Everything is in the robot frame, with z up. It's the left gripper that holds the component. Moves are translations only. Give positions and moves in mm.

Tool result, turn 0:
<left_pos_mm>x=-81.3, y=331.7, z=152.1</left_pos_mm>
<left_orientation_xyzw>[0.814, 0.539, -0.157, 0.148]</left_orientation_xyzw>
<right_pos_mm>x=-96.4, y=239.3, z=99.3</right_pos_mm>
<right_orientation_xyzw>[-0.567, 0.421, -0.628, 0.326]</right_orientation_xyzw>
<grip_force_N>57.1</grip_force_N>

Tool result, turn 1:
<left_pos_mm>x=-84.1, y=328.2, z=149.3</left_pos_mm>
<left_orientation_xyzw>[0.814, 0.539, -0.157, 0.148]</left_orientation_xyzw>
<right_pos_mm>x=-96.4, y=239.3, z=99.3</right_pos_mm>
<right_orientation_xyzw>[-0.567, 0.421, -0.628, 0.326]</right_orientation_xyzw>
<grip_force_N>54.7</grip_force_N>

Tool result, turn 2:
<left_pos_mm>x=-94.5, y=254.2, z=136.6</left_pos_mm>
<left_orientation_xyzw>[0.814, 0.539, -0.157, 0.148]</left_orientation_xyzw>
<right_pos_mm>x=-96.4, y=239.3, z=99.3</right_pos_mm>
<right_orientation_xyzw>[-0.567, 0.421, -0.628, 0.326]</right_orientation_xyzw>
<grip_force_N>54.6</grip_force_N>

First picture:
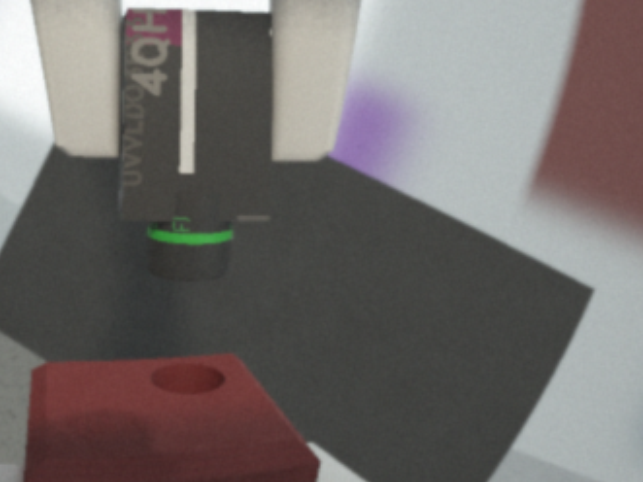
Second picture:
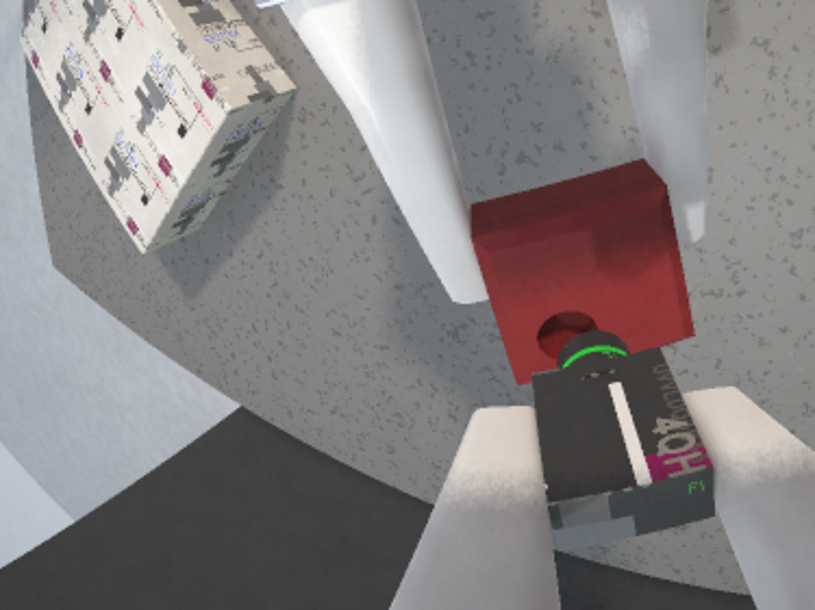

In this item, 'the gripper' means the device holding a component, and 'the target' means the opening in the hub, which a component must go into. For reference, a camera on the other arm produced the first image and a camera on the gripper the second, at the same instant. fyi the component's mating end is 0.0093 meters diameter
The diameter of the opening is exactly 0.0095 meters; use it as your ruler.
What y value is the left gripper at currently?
254.2
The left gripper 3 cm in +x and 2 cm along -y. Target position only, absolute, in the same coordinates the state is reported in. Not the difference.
x=-64.5, y=234.2, z=136.6
